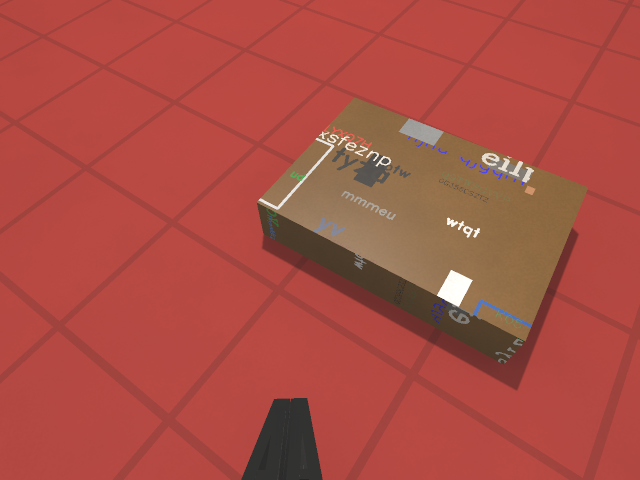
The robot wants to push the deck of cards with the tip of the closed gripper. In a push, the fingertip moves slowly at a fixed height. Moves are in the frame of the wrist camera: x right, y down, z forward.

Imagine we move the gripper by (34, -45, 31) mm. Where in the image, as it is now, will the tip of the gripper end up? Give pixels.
(393, 246)

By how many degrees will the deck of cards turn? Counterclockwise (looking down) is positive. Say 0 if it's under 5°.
0
